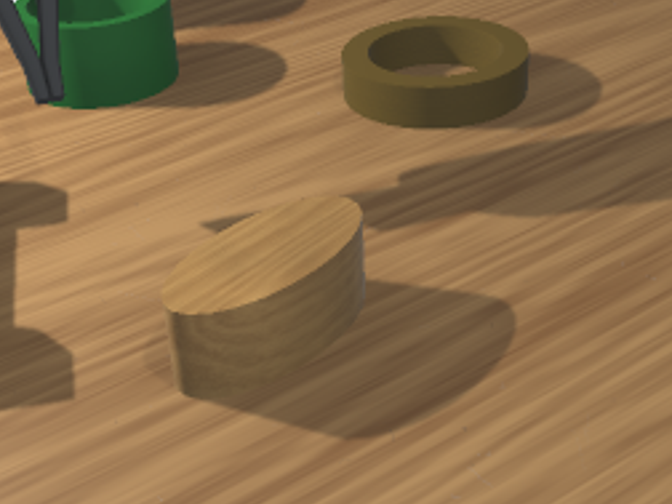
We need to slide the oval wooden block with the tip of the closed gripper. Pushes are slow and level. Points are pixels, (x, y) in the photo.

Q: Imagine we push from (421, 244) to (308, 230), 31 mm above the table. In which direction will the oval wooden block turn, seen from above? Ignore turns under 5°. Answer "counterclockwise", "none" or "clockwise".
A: counterclockwise
